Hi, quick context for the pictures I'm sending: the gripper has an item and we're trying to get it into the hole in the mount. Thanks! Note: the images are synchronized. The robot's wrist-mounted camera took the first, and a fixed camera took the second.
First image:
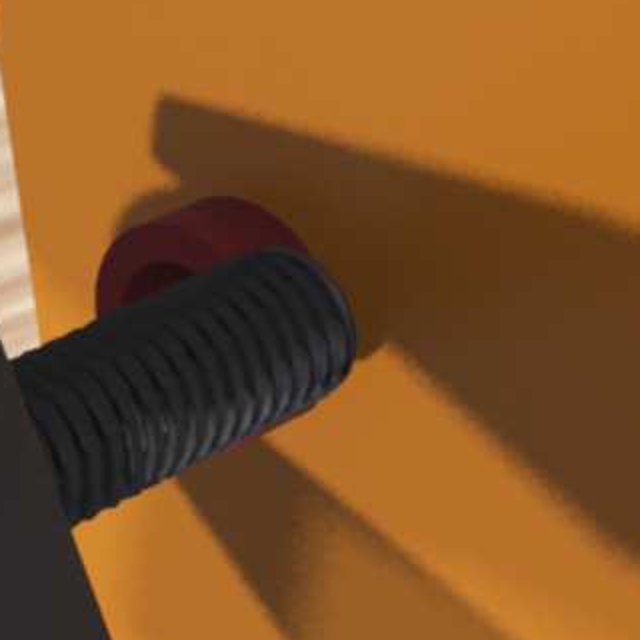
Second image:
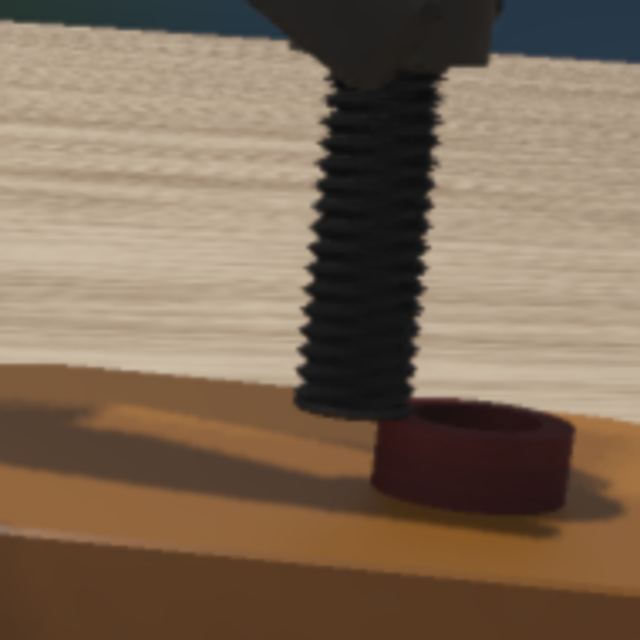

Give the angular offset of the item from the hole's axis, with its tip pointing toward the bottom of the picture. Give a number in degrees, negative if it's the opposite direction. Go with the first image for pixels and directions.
-1
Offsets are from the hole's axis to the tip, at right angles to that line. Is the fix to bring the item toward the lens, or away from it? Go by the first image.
Away from the lens, 13 mm.
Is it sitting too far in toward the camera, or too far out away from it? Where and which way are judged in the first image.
Too far in toward the camera
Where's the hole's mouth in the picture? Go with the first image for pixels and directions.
(179, 339)
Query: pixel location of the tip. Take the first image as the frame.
(294, 319)
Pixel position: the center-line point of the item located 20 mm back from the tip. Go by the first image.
(96, 416)
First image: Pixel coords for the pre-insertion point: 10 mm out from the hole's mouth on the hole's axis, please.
(86, 381)
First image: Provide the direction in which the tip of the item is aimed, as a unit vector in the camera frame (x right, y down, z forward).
[0.79, -0.31, 0.53]
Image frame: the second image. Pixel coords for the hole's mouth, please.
(477, 417)
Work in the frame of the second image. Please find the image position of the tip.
(352, 410)
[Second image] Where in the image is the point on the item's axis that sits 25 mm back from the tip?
(379, 141)
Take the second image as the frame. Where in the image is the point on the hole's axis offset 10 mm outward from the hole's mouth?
(490, 313)
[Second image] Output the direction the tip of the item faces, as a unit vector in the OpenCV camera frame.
[-0.08, 0.92, 0.37]
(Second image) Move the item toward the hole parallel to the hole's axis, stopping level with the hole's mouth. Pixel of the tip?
(351, 412)
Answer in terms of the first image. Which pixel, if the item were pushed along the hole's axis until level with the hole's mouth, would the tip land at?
(296, 318)
